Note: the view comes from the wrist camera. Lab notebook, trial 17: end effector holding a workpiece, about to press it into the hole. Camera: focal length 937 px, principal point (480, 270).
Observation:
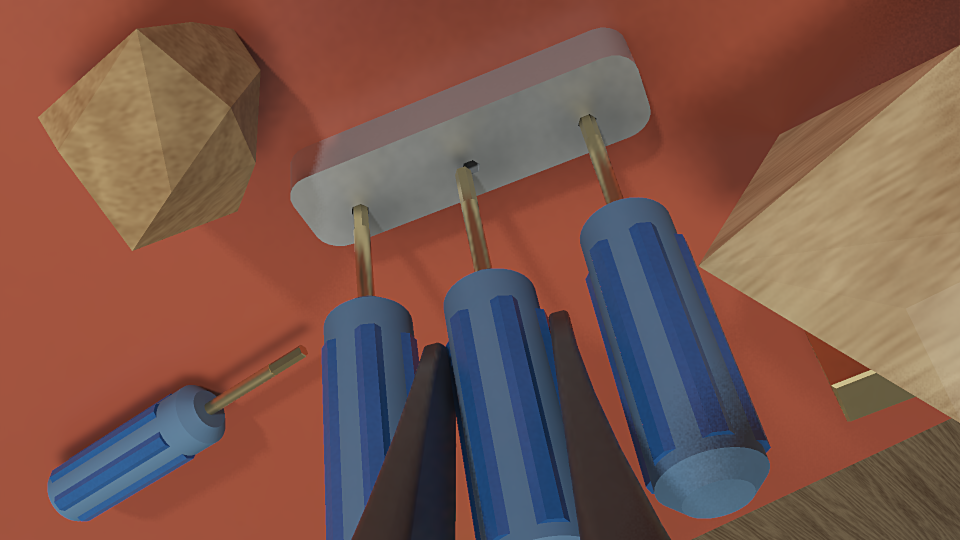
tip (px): (462, 172)
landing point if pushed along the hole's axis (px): (461, 165)

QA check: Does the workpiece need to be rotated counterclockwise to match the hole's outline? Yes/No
Yes

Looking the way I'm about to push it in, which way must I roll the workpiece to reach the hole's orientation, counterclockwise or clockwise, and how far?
Counterclockwise, 7°.
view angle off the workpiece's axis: 40 deg

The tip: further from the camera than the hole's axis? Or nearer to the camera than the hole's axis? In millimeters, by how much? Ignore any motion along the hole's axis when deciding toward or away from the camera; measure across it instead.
1 mm nearer

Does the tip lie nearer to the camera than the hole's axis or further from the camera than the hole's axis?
nearer
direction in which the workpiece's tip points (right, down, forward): [-0.15, -0.71, 0.69]

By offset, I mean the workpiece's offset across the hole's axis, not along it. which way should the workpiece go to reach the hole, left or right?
right

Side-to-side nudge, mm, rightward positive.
2 mm

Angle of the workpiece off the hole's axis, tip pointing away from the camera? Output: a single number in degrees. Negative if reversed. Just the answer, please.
1
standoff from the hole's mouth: 2 mm
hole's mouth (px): (471, 167)

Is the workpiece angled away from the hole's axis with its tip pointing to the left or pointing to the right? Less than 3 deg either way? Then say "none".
none
